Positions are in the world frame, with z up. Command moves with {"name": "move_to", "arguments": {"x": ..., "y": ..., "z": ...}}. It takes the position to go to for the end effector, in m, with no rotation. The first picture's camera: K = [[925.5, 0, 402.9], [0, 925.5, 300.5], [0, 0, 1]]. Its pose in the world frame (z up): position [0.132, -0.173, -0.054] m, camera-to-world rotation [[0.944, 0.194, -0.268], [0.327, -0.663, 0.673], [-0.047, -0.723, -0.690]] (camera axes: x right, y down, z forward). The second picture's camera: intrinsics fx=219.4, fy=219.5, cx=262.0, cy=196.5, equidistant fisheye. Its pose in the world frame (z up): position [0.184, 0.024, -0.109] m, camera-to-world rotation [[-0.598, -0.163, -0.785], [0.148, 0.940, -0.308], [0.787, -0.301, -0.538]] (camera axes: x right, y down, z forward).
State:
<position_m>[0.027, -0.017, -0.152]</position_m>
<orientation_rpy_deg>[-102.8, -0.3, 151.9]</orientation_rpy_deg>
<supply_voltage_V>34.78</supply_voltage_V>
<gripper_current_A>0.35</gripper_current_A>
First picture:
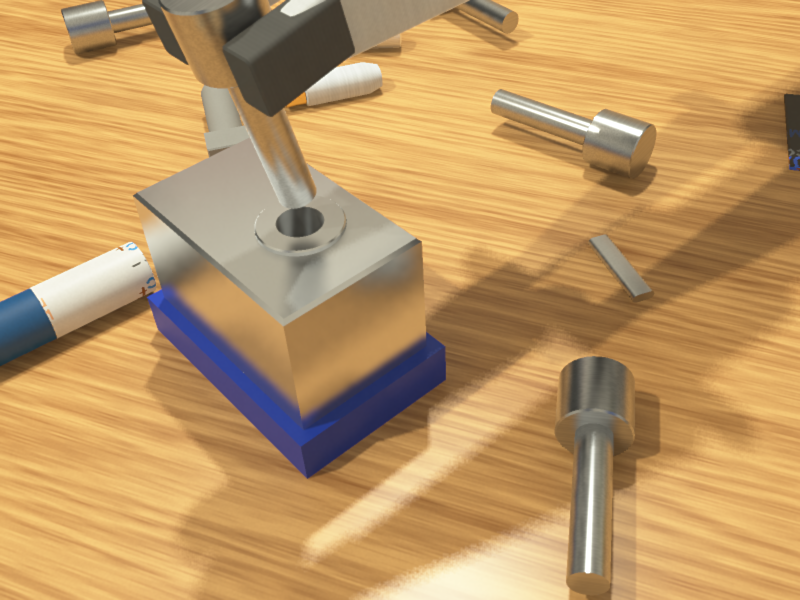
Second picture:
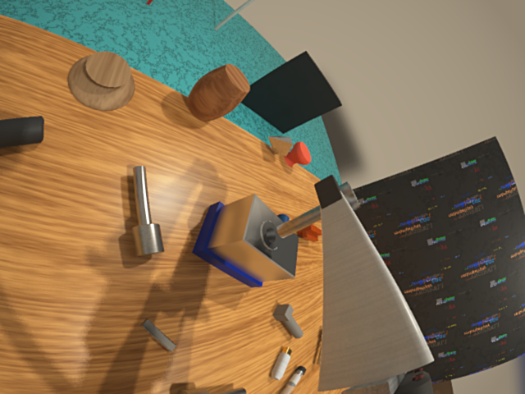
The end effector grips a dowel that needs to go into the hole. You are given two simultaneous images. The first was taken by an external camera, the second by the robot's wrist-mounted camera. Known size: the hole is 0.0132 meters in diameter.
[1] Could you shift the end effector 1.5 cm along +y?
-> {"name": "move_to", "arguments": {"x": 0.027, "y": -0.002, "z": -0.152}}
